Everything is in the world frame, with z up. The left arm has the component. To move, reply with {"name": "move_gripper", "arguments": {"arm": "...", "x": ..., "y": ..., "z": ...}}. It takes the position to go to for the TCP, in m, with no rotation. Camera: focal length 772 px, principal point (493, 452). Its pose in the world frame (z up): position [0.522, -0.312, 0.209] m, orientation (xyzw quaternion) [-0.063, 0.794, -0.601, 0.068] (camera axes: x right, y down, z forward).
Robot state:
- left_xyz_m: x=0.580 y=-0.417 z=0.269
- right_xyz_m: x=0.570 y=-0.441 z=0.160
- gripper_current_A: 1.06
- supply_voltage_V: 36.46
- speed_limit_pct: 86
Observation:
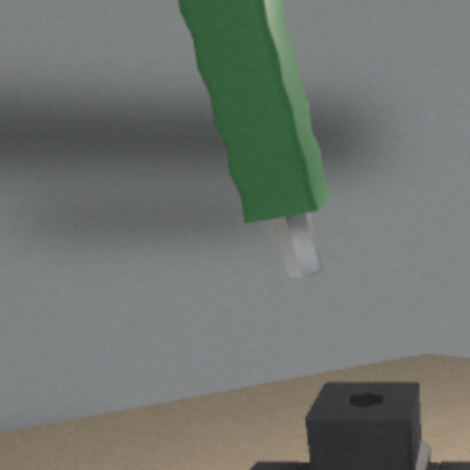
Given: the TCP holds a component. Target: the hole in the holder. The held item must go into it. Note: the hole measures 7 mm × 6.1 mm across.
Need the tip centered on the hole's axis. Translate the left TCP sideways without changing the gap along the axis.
{"name": "move_gripper", "arguments": {"arm": "left", "x": 0.572, "y": -0.419, "z": 0.269}}
